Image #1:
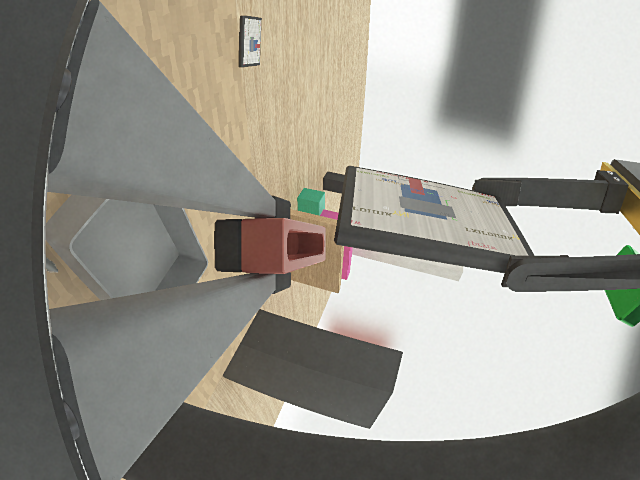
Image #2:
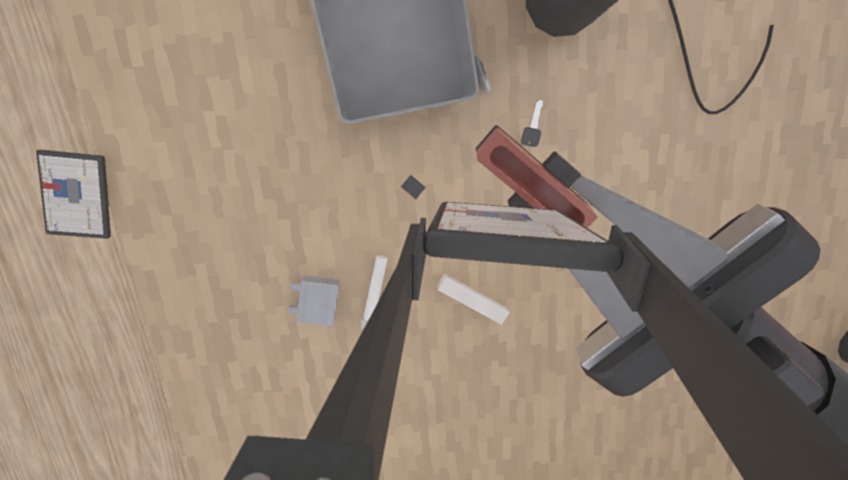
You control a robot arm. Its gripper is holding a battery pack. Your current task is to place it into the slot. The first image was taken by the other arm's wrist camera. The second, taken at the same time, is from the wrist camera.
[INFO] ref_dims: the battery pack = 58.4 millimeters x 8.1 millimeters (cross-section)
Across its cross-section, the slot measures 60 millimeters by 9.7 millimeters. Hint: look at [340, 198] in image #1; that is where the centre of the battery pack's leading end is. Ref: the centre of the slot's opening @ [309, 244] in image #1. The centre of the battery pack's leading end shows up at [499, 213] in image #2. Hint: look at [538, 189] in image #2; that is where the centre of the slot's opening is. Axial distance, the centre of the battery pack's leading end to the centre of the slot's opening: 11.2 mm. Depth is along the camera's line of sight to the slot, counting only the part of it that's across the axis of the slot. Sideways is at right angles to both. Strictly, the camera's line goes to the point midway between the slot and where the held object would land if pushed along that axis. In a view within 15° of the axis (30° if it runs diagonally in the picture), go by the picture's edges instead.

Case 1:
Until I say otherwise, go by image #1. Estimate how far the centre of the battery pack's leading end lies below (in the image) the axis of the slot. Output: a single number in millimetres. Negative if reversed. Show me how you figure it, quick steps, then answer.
Leading end at [340, 198], slot at [309, 244]
Gap along the axis ≈ 11.2 mm
Pushed straight in, it lands at [314, 198]
Its miss has a component of 45.6 px up in the image
Scale that way ≈ 2.44 px/mm
Offset = 45.6 / 2.44 = 18.7 mm
Answer: -18.7

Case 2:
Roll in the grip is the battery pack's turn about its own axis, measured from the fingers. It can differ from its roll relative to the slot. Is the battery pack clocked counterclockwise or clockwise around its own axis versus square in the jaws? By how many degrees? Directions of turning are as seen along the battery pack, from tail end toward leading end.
Clockwise, 2 deg

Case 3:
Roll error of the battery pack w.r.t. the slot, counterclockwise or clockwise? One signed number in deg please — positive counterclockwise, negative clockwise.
36

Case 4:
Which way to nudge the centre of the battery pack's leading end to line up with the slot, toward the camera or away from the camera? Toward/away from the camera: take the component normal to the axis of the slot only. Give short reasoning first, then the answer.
Image #1: leading end at [340, 198], slot at [309, 244]
Image #2: leading end at [499, 213], slot at [538, 189]
Let g be the gap along the axis, d the offset away from image #1's camera, and s the offset downward in image #1
s ≈ -18.7 mm
In image #1 it looks 13.0 mm out along the axis: 0.97 g + 0.23 d + 0.02 s = 13.0
In image #2 it looks 1.8 mm out along the axis: 0.35 g - 0.86 d - 0.37 s = 1.8
Solving: g = 11.3 mm, d = 10.5 mm
Answer: Toward

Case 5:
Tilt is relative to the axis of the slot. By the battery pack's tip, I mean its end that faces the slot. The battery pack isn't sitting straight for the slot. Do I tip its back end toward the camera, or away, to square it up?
Toward

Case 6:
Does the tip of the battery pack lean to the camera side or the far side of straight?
It leans to the camera side, by 9°.

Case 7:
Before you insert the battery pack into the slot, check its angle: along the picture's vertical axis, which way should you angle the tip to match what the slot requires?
Down

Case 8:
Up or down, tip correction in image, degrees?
Down 10°

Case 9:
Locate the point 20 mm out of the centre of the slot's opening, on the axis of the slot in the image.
[360, 244]

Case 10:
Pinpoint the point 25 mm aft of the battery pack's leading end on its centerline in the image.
[398, 208]

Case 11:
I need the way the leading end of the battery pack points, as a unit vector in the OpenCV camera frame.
[-0.98, -0.17, 0.04]

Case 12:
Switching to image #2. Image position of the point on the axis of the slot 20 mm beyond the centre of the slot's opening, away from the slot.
[545, 202]

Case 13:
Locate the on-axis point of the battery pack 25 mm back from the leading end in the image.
[504, 221]

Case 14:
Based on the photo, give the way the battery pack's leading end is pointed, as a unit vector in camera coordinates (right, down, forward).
[0.09, -0.20, 0.98]

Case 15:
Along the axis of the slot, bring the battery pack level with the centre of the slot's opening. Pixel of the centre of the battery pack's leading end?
[497, 205]
